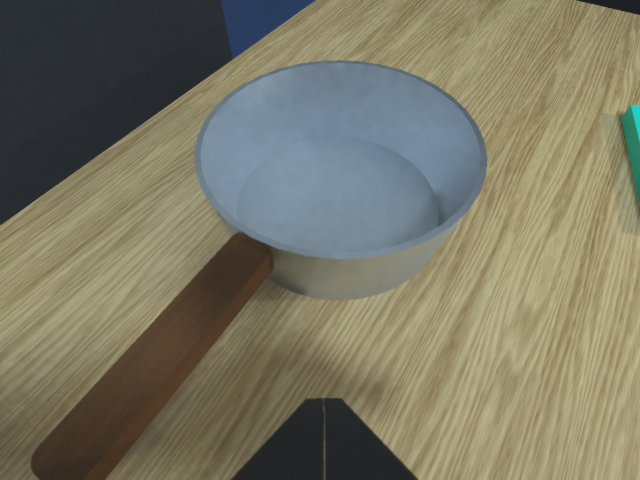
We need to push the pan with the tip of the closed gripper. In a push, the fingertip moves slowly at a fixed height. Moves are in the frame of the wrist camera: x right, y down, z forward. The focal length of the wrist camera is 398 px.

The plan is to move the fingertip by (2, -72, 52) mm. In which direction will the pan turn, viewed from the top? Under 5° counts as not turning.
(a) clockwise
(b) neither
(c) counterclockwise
b

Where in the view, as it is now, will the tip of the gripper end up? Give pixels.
(327, 227)

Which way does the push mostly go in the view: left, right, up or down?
up

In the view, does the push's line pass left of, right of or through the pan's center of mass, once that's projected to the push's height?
Through it

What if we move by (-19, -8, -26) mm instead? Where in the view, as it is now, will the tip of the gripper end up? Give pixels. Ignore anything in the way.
(264, 419)

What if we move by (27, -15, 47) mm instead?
(377, 339)
